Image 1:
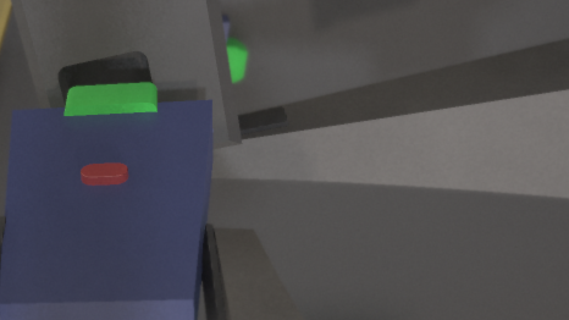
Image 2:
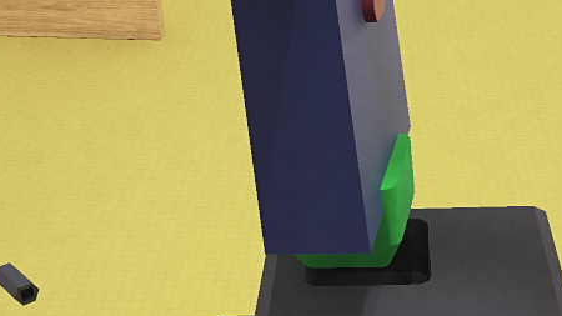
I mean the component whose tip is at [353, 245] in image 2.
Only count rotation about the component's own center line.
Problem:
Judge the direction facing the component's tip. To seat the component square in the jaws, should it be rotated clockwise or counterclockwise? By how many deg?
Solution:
counterclockwise, 7°

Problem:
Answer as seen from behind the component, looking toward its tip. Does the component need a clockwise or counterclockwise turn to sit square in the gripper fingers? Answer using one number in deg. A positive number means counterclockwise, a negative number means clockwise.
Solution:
-7
